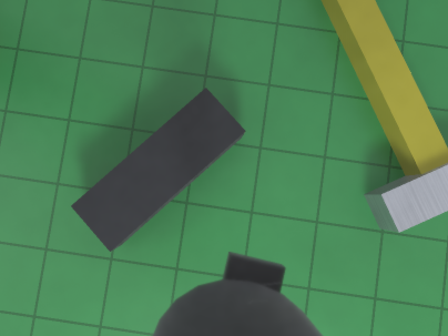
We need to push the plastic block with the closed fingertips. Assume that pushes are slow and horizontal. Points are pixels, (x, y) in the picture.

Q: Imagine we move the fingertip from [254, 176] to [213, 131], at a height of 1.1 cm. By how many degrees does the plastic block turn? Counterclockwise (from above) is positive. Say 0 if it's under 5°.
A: 18
